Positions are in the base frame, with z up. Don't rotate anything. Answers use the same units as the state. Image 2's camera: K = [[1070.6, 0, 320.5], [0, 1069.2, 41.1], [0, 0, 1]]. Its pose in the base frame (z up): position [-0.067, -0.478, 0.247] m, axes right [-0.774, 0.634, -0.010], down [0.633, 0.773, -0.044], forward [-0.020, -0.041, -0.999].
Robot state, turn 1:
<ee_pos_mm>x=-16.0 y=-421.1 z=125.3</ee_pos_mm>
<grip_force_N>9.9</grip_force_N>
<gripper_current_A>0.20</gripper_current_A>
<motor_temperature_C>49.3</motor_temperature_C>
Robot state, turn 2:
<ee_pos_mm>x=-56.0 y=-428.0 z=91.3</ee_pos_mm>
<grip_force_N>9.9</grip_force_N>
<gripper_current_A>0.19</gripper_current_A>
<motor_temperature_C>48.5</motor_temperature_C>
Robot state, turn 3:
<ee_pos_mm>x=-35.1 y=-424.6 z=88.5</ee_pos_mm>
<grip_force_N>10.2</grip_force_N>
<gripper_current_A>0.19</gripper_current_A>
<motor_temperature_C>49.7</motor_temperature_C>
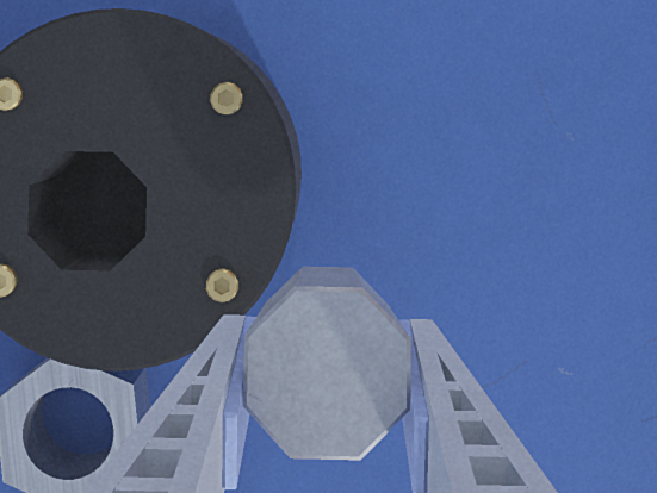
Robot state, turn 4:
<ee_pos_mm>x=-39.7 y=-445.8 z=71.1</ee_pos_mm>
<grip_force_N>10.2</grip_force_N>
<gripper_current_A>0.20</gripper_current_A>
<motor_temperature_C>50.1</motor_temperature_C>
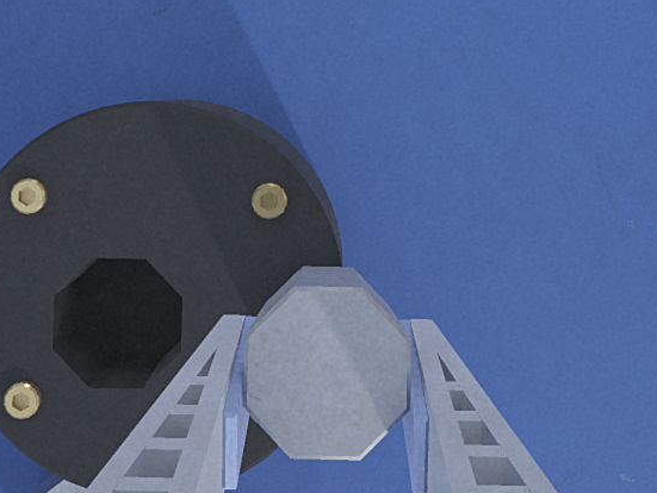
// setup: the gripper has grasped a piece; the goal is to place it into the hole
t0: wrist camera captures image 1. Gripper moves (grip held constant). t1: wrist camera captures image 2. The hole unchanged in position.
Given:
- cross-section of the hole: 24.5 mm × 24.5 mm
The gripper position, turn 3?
x=-35.1 y=-424.6 z=88.5

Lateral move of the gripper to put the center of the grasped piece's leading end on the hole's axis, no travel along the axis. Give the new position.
x=-9.0 y=-471.2 z=71.1
